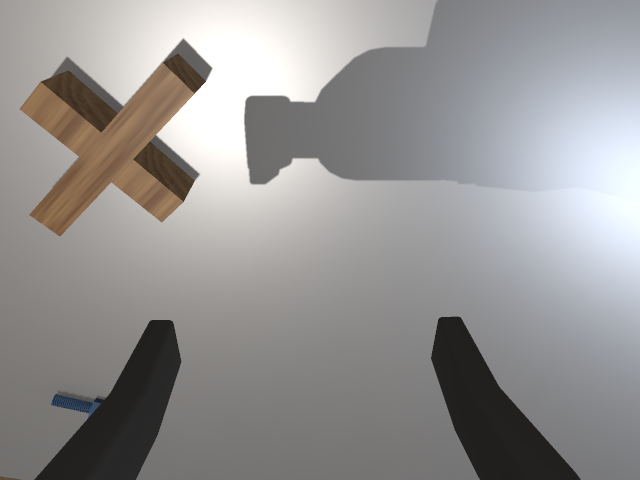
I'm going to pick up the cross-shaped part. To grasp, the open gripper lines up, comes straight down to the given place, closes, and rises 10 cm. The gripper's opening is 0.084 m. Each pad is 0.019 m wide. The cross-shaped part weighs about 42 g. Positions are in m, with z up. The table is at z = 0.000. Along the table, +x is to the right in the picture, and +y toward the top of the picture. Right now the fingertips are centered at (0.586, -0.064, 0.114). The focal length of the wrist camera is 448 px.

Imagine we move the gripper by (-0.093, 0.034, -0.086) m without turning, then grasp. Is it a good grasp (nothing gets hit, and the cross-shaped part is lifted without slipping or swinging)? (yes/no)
no

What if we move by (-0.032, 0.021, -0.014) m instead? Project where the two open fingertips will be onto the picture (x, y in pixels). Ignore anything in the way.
(80, 265) and (337, 263)

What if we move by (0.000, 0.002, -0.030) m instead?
(195, 284) and (415, 282)
